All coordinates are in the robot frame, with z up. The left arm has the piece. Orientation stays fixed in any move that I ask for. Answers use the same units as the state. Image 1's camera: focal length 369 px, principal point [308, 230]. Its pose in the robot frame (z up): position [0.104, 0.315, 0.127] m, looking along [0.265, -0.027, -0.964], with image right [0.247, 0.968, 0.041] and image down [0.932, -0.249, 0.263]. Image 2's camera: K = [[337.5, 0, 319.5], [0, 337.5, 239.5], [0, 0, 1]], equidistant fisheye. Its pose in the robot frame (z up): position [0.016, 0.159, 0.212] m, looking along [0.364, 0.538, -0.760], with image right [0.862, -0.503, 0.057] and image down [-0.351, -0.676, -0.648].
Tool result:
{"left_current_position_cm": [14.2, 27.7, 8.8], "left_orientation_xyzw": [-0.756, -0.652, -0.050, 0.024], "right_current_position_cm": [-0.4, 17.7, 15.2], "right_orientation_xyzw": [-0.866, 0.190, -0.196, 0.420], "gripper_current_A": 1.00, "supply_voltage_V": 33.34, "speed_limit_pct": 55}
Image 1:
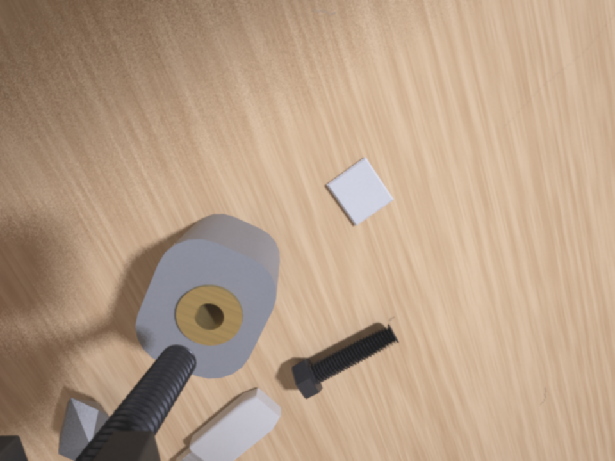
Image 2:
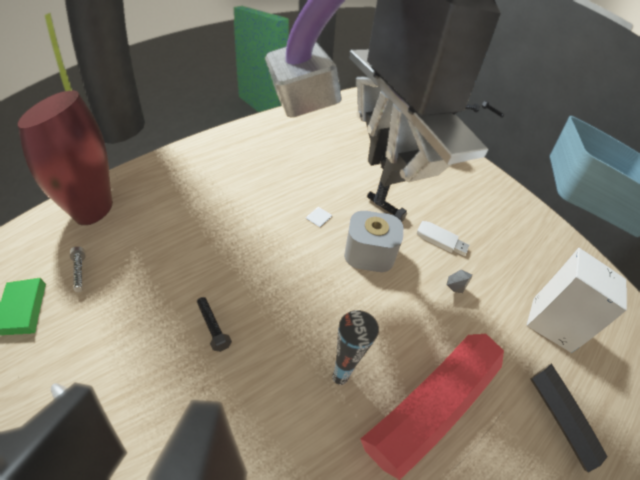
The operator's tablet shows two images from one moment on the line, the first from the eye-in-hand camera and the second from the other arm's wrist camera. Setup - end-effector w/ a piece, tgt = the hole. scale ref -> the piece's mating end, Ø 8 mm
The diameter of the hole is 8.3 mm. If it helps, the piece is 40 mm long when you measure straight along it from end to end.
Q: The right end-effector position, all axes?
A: [-0.4, 17.7, 15.2]
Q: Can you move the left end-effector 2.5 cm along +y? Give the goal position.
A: [14.2, 30.2, 8.8]
